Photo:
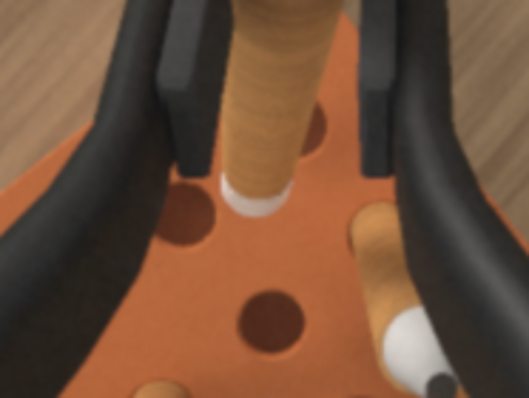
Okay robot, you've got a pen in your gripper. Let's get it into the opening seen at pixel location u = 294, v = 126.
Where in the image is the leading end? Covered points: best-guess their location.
(255, 184)
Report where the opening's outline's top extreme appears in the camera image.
(294, 93)
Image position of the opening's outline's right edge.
(327, 126)
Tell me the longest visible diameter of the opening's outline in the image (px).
67 px
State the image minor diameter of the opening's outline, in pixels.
66 px
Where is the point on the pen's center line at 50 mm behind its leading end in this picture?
(272, 74)
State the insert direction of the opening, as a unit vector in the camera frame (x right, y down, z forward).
[-0.09, -0.03, 1.00]
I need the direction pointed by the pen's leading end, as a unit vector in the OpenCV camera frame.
[-0.16, 0.30, 0.94]
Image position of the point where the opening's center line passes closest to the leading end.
(292, 133)
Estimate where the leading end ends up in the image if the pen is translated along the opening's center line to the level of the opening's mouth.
(260, 172)
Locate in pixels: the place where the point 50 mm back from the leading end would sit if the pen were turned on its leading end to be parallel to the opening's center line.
(228, 248)
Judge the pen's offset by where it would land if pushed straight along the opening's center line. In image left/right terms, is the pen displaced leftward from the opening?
Yes
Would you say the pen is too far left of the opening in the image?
Yes
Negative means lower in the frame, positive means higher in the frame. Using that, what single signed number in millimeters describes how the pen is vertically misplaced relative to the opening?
-7 mm
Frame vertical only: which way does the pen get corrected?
Toward the top
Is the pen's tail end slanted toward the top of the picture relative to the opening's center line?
Yes
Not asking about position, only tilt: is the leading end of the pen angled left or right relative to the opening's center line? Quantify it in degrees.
Left, 4.6 degrees
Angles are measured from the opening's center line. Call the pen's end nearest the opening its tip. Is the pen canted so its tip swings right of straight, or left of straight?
Left
